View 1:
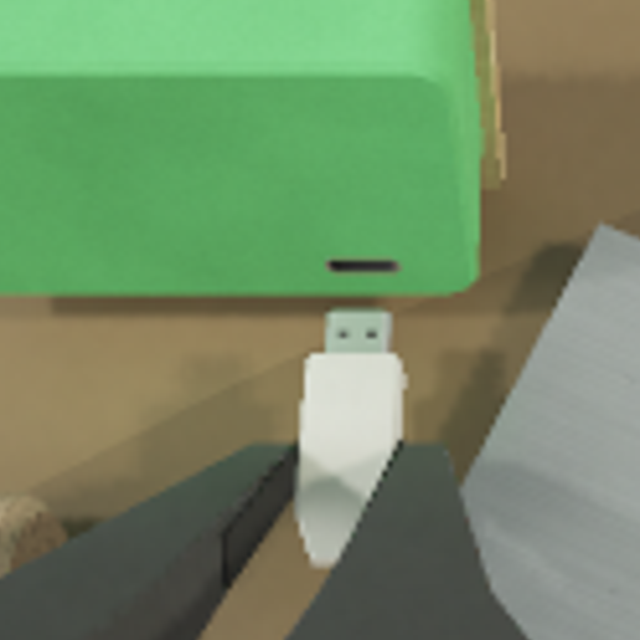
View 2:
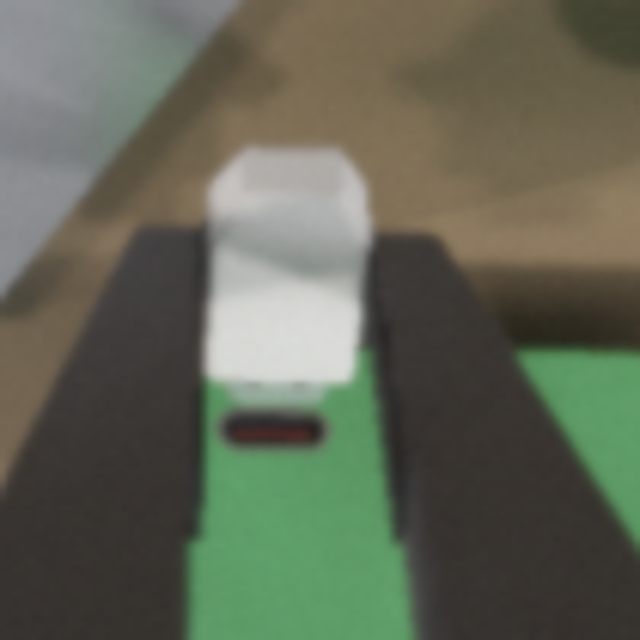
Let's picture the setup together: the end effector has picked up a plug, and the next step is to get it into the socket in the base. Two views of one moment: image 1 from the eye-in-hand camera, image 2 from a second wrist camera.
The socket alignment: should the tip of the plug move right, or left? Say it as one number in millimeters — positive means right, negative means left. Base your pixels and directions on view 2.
0

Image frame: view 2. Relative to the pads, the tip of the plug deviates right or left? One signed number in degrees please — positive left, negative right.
0.0

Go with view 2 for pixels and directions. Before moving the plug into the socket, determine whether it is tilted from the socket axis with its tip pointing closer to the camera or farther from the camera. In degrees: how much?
0.0°

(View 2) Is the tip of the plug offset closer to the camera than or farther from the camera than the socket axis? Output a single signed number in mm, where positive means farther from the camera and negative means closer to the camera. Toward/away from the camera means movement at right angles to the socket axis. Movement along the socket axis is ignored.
0
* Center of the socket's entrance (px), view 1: [363, 266]
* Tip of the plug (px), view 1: [359, 314]
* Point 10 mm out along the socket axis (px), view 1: [358, 334]
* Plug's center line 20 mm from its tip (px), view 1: [350, 459]
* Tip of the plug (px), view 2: [275, 390]
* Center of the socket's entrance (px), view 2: [273, 429]
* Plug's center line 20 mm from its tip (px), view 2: [285, 266]
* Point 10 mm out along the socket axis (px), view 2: [277, 373]
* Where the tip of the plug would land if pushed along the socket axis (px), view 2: [273, 429]
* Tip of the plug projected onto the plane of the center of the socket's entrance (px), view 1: [363, 266]
